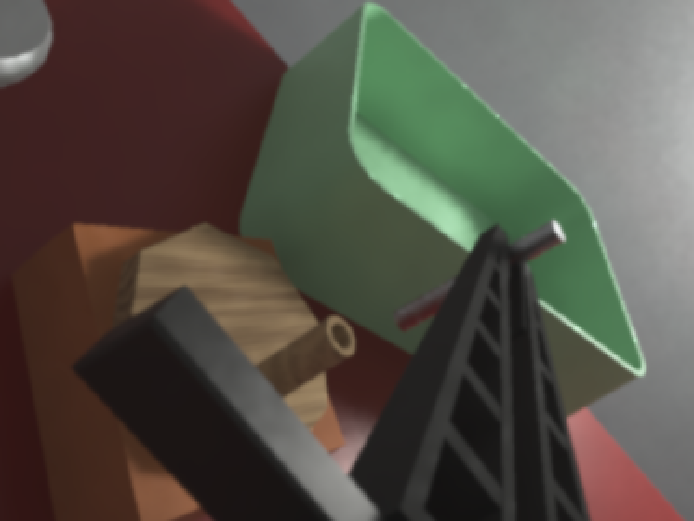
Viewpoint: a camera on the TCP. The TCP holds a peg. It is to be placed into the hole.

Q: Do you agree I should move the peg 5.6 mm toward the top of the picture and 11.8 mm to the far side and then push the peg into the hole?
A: No. Tilt the peg's back end 2.5° toward the top of the picture, pivoting on its tip. Then make that move, and slide it straight in.
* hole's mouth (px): (341, 335)
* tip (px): (400, 320)
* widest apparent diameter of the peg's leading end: 24 px
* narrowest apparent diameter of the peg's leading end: 11 px
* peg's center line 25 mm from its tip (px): (475, 277)
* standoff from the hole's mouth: 24.9 mm
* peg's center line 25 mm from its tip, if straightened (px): (473, 274)
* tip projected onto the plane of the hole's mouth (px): (330, 365)
